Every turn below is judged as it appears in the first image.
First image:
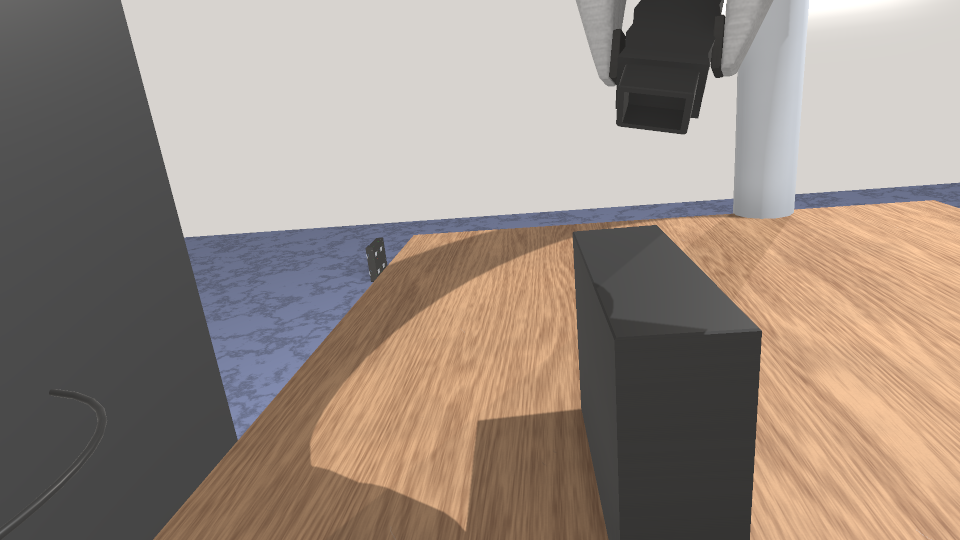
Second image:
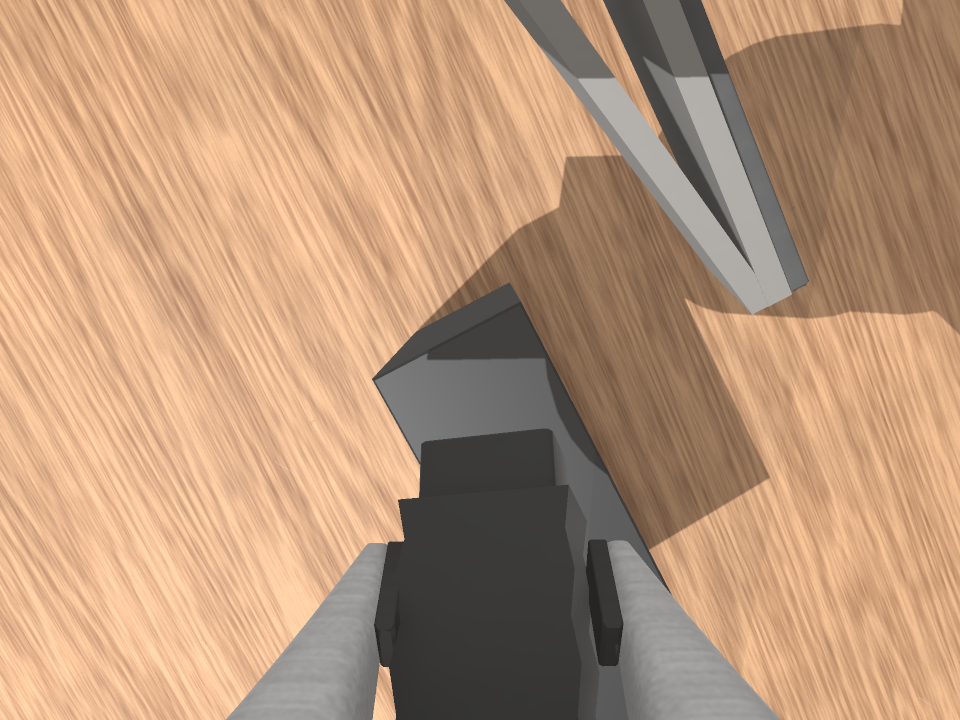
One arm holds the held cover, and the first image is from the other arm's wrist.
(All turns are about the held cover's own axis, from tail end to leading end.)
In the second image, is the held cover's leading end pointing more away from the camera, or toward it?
away
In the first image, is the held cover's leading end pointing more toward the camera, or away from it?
toward
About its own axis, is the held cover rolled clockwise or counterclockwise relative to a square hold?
clockwise
